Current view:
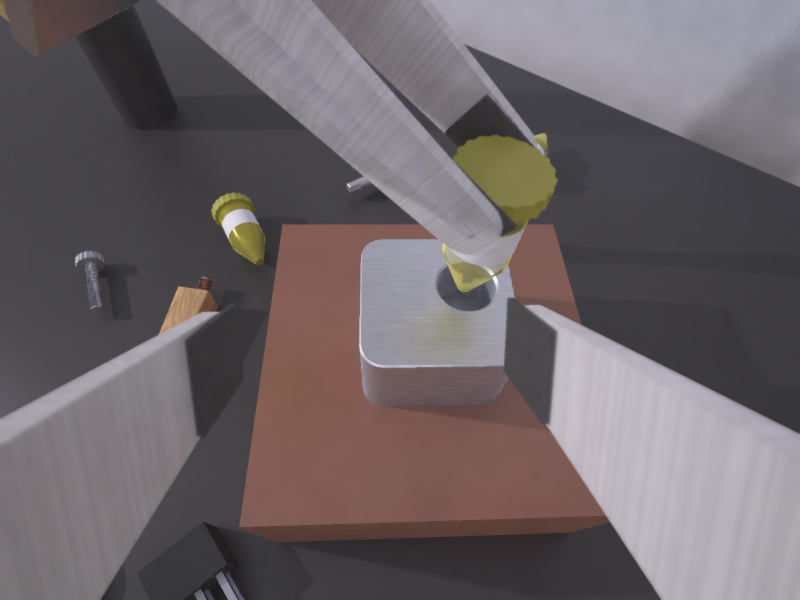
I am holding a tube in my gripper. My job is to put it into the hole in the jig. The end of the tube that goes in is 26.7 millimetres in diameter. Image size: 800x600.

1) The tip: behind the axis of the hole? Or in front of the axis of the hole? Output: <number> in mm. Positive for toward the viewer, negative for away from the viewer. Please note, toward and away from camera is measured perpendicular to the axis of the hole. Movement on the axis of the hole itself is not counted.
8.5
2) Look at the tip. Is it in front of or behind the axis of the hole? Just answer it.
in front
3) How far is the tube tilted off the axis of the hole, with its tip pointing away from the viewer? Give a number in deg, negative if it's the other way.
-1
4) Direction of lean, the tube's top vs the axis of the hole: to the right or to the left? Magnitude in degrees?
right, 2°
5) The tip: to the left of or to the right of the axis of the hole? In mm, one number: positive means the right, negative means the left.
-1.0
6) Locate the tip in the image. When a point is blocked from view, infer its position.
(464, 285)
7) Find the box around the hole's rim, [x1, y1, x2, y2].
[437, 261, 496, 309]
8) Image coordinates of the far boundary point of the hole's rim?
(473, 262)
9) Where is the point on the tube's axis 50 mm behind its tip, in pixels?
(493, 202)
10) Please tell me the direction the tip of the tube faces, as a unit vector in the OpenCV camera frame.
[-0.08, 0.54, 0.84]
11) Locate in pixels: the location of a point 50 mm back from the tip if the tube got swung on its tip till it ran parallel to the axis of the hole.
(487, 203)
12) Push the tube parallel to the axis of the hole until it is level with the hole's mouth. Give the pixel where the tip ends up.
(460, 298)
